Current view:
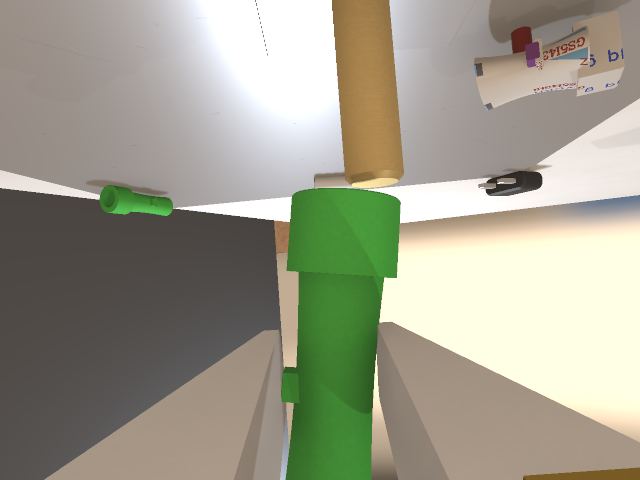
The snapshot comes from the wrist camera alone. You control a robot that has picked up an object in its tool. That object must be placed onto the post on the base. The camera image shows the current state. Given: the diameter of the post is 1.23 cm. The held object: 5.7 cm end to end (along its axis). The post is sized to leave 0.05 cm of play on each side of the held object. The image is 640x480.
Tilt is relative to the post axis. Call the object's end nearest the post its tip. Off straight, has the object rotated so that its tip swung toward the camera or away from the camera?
Away from the camera

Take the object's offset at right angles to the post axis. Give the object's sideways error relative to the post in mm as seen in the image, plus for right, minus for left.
-6.0 mm

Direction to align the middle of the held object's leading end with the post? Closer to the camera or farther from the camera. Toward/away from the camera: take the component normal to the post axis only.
Farther

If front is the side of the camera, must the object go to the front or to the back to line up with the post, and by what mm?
To the back, 6.6 mm.

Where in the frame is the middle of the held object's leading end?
(345, 199)

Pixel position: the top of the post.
(374, 183)

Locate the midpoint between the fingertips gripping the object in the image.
(330, 363)

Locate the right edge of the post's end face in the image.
(398, 180)

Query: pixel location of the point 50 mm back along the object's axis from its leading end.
(329, 466)

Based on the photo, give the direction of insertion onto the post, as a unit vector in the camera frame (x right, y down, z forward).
[-0.07, -1.00, 0.06]

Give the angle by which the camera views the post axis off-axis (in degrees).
79 deg

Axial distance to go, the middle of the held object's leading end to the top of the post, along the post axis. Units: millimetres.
3.9 mm

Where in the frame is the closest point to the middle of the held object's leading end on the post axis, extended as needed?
(376, 201)

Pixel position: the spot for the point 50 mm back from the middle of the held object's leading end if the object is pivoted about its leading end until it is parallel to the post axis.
(366, 463)
